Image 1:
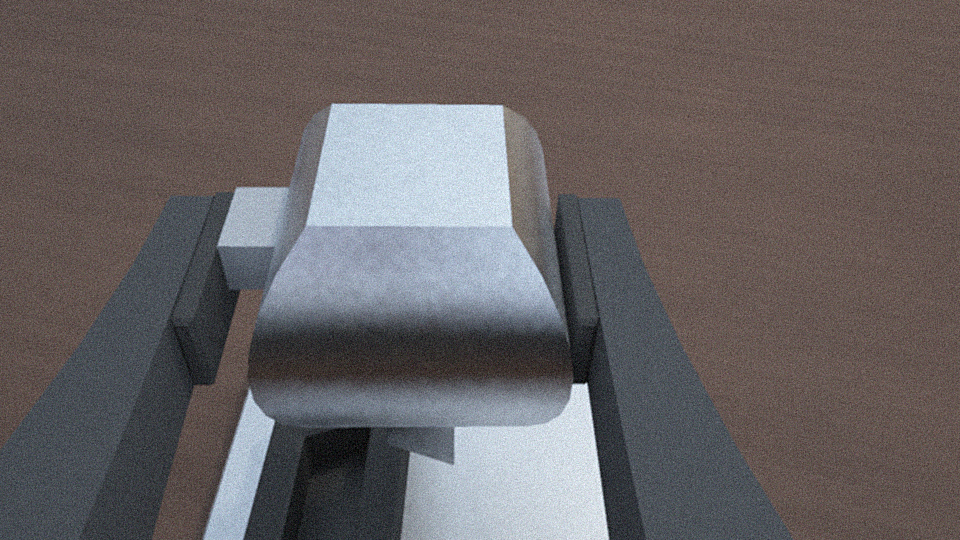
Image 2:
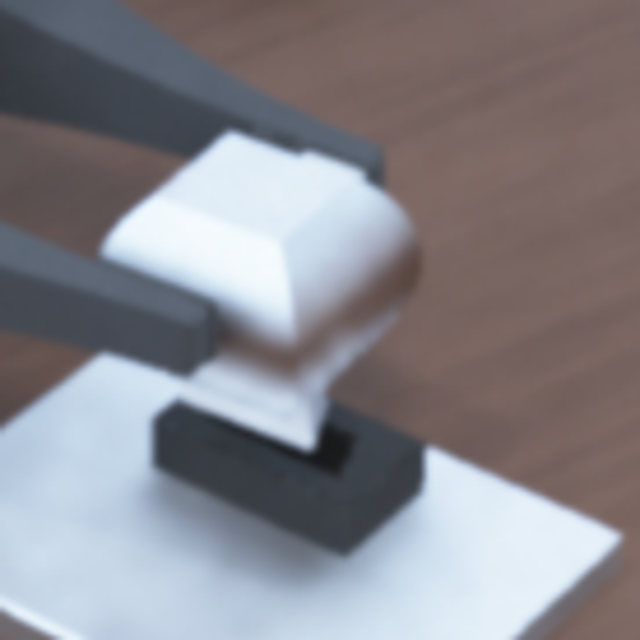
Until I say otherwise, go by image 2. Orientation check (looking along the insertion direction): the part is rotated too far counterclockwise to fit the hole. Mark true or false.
True
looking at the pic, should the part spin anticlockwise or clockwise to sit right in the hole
clockwise
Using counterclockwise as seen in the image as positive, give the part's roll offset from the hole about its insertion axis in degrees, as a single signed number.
3
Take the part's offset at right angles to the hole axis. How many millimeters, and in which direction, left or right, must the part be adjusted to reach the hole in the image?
4 mm, right
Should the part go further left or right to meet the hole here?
right
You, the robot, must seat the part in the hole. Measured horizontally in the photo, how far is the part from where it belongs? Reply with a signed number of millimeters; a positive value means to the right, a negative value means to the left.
-4 mm
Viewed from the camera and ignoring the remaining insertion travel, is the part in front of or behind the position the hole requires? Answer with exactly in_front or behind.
in_front
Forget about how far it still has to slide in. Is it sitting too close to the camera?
Yes
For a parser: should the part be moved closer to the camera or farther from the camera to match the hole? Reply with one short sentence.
It should be moved farther from the camera.
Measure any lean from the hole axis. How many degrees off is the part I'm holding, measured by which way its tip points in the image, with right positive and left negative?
3°
